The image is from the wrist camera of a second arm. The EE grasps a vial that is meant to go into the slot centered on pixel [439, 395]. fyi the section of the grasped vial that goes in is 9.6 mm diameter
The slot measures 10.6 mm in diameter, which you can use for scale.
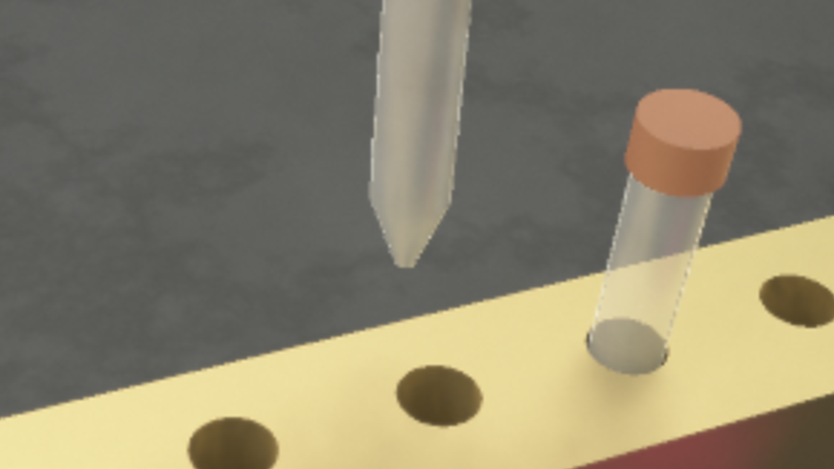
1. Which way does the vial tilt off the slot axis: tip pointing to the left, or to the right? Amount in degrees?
2 deg right

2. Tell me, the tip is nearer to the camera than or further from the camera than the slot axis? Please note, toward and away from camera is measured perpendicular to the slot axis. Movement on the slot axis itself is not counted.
further

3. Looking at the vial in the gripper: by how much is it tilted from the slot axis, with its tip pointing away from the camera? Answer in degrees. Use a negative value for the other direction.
-11

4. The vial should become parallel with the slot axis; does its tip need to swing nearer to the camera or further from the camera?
further
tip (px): (404, 262)
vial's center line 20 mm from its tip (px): (417, 106)
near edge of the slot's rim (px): (435, 426)
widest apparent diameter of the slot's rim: 87 px
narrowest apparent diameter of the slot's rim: 60 px
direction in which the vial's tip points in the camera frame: [-0.06, 0.80, 0.59]

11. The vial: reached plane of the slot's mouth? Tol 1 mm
no
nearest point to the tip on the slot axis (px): (449, 326)
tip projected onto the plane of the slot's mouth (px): (396, 332)
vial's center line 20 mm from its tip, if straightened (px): (420, 123)
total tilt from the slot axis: 11 deg
